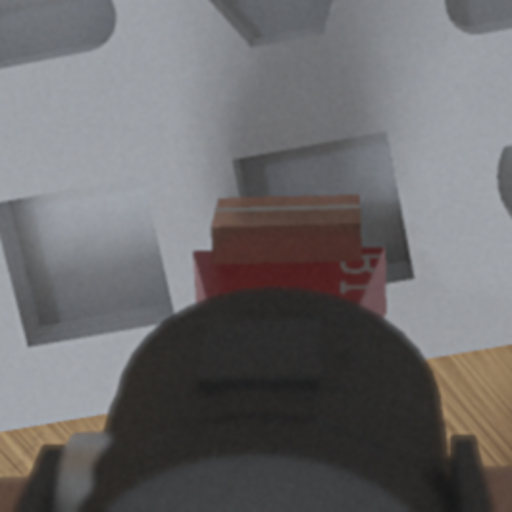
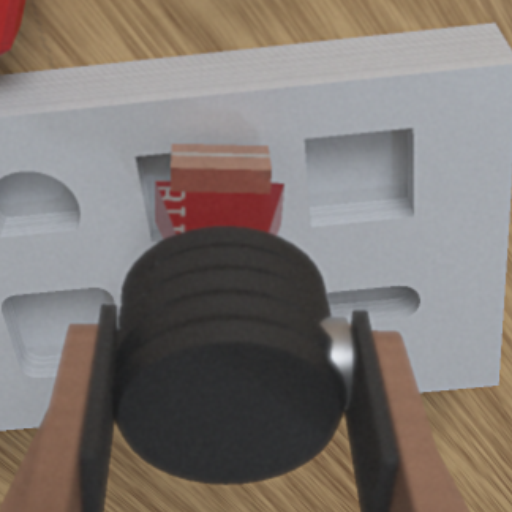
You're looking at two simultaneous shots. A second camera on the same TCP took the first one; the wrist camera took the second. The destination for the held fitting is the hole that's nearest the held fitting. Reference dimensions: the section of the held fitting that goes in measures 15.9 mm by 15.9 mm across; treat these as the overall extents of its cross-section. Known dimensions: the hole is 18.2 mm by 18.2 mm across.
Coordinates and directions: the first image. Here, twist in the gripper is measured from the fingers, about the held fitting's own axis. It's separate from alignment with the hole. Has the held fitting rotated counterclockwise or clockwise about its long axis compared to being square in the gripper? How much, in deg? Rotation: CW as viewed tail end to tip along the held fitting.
0.0°
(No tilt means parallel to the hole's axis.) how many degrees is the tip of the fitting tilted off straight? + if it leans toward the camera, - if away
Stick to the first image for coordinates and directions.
+3.7°
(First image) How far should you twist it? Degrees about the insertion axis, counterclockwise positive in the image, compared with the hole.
+8.9
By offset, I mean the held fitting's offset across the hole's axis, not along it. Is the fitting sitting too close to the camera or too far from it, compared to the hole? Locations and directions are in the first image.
Too far
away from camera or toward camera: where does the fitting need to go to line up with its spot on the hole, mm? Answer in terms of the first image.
toward camera, 4.1 mm
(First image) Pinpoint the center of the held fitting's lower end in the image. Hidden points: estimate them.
(292, 258)
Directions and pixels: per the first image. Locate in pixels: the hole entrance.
(324, 219)
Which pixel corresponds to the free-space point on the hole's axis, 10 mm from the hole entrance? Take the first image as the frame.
(324, 250)
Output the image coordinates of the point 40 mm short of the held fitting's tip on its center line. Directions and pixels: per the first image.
(273, 463)
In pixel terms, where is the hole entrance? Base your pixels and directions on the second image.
(195, 195)
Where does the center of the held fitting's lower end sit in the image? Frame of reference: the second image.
(218, 184)
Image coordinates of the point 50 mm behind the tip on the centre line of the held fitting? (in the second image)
(228, 382)
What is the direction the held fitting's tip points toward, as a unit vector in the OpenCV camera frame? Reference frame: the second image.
[-0.04, -0.50, 0.87]
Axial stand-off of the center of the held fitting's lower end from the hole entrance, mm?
2.1 mm
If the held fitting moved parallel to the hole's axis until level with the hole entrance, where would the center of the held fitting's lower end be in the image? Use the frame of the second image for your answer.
(218, 177)
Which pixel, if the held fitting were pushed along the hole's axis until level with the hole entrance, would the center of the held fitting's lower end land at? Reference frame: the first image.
(292, 252)
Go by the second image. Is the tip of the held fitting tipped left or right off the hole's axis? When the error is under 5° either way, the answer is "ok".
ok
